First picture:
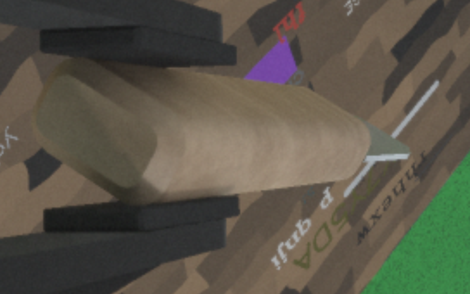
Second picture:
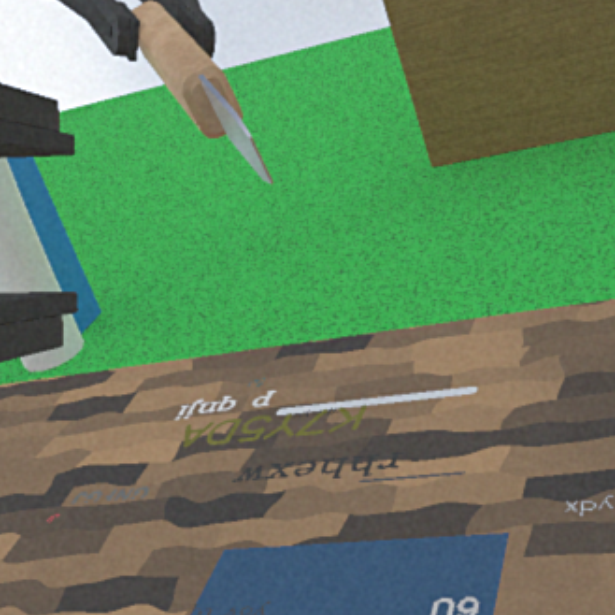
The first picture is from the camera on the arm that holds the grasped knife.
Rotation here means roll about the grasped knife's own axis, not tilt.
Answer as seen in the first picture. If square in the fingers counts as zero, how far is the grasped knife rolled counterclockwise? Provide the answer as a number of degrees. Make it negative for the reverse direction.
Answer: -31
